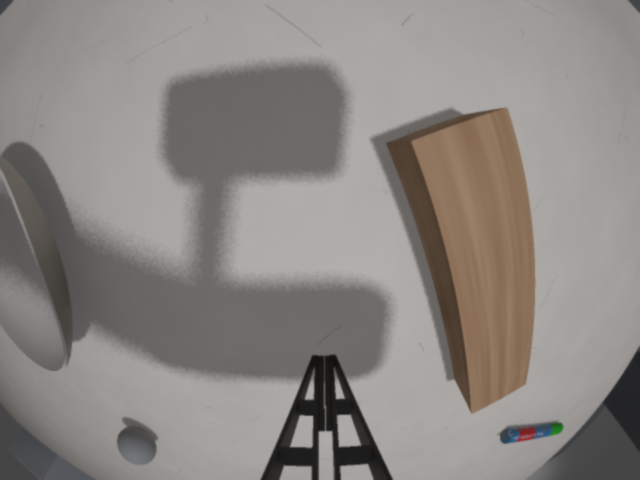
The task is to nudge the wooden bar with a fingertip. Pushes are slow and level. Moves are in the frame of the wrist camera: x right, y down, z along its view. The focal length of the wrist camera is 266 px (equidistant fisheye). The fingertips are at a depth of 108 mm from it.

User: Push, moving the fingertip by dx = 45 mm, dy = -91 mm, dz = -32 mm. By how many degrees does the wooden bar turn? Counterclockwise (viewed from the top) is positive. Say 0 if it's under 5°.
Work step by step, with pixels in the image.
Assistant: The push goes from (324, 358) to (458, 123).
In the image, it goes mostly up.
The center of mass is at (484, 293). Projected to the push's height, it's at (481, 290).
The push's line passes left of the center of mass.
Pushing up, left of the center of mass, turns it clockwise.
Answer: -20

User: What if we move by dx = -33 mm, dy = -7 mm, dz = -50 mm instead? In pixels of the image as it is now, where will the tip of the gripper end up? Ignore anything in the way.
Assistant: (203, 403)
